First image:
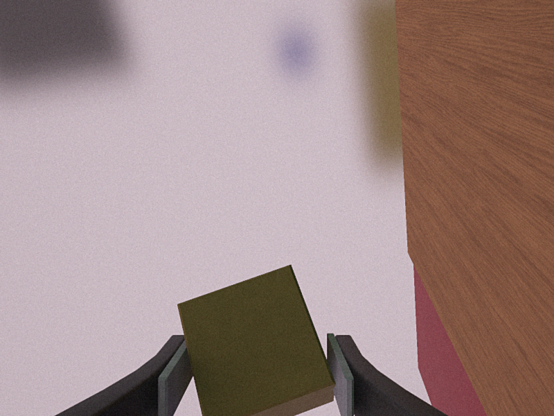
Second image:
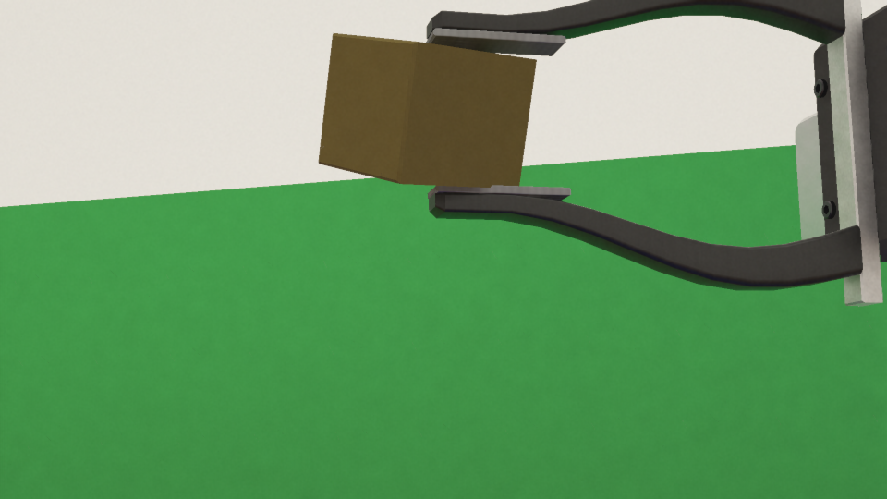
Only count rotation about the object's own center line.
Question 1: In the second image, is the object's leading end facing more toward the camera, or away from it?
Toward
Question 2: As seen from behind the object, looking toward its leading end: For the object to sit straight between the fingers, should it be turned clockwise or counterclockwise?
Clockwise
